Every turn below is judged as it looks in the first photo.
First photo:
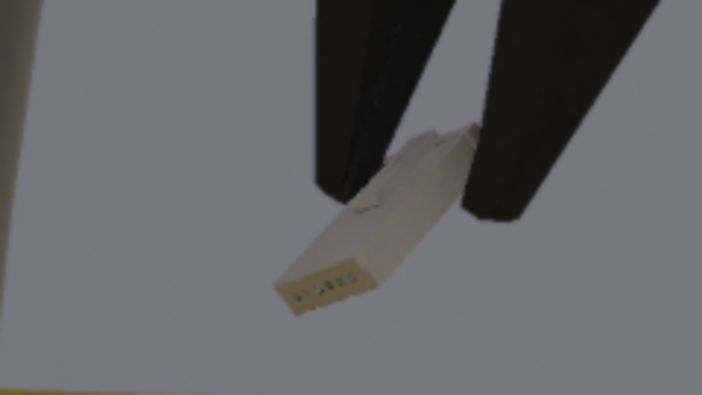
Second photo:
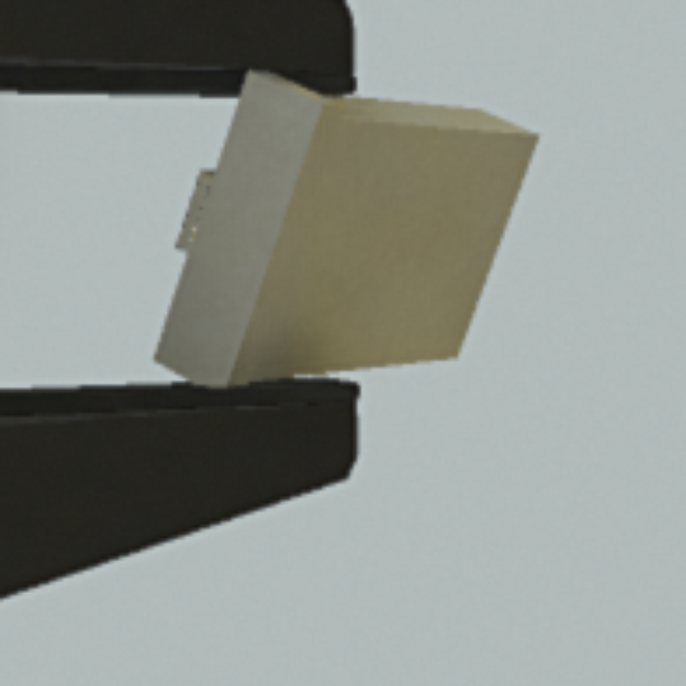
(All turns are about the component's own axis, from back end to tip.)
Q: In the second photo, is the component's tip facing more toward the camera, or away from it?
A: Away
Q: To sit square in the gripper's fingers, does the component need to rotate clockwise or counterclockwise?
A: Clockwise
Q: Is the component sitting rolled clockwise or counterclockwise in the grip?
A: Counterclockwise
